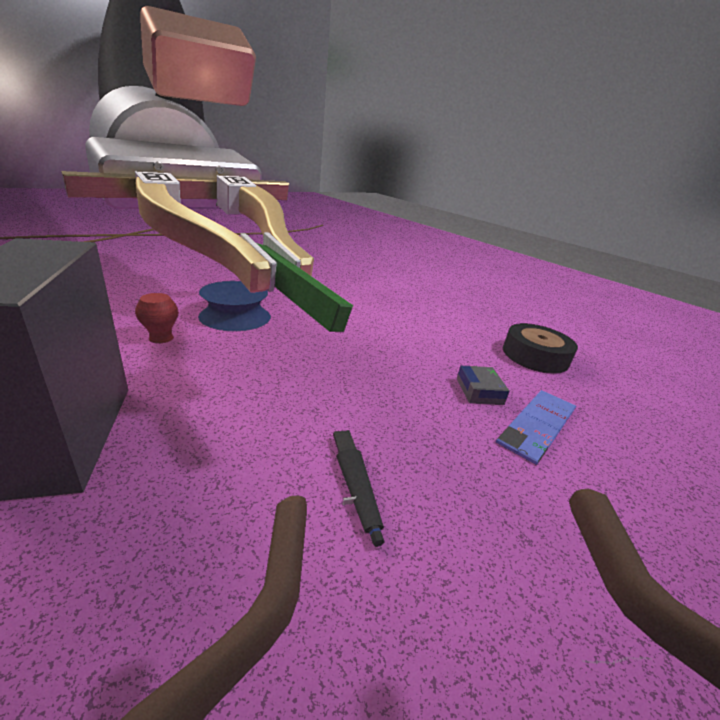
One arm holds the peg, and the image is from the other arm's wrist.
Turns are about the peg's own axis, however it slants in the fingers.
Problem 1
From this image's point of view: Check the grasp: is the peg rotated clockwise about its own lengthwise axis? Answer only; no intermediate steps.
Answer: yes
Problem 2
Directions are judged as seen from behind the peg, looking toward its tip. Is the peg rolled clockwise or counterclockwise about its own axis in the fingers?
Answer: counterclockwise
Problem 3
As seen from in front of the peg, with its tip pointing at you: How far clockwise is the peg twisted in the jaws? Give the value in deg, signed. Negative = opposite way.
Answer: 14
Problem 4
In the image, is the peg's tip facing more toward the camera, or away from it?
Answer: toward
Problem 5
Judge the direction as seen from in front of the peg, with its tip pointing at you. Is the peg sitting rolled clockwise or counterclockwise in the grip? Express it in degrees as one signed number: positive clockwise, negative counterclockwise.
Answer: 14
